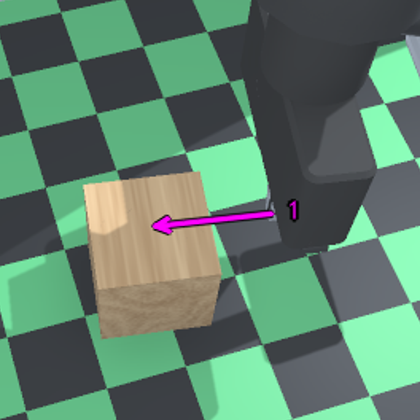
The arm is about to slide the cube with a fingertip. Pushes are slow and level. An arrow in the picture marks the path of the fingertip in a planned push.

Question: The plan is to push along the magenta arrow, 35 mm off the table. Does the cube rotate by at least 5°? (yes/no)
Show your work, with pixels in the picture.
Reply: The push goes from (271, 213) to (155, 226).
In the picture, it goes mostly left.
The center of mass is at (149, 257).
The push's line passes above the center of mass.
Pushing left, above the center of mass, turns it counterclockwise.
Answer: yes
